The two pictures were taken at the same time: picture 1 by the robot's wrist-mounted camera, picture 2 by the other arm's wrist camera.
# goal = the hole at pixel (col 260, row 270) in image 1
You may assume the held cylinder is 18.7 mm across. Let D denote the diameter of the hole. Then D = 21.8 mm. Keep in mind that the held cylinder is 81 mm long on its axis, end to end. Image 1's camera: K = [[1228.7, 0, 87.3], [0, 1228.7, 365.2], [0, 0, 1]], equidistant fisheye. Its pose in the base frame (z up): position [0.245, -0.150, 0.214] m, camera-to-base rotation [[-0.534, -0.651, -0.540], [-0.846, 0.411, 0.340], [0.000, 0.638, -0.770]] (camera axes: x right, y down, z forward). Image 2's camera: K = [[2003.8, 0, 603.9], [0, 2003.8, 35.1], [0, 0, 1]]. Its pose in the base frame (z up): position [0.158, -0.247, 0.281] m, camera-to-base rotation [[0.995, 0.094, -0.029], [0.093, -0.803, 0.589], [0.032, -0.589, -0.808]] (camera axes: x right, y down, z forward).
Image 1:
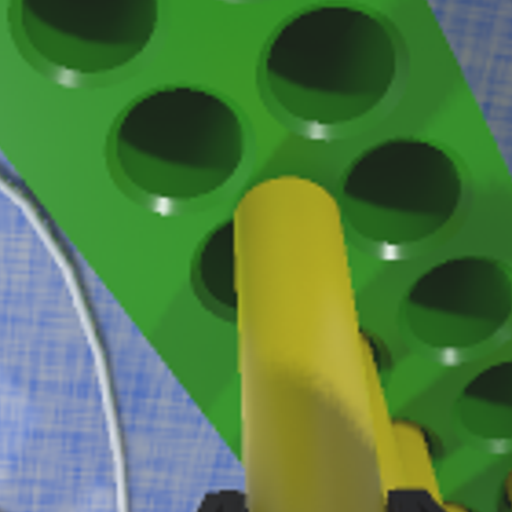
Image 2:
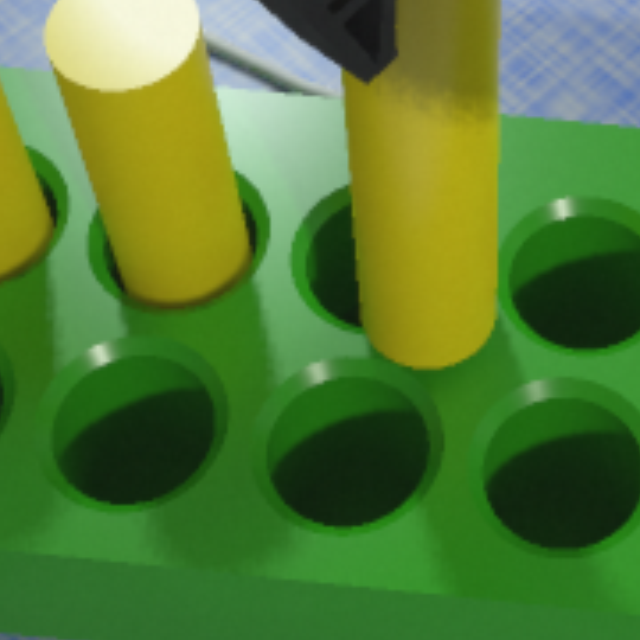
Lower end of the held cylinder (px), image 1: [286, 222]
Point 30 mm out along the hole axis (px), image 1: [280, 377]
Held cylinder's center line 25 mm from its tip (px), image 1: [296, 312]
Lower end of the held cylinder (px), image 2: [428, 309]
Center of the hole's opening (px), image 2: [381, 254]
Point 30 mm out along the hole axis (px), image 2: [368, 138]
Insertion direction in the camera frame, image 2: [-0.03, 0.59, 0.81]
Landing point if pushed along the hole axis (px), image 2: [429, 317]
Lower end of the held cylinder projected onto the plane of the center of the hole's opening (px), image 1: [284, 215]
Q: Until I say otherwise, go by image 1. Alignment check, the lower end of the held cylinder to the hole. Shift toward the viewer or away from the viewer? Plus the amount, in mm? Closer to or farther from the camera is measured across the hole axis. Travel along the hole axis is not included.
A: Away, 10.5 mm
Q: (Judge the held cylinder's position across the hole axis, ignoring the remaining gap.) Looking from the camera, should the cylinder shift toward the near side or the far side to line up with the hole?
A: Far side
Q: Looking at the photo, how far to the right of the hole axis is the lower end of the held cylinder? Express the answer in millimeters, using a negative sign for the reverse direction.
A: 6.4
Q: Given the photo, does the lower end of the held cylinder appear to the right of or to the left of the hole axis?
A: Right
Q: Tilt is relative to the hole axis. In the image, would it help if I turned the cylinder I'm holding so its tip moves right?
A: No
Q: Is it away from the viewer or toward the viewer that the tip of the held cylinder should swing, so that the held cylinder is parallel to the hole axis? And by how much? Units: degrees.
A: Away, 1 degree
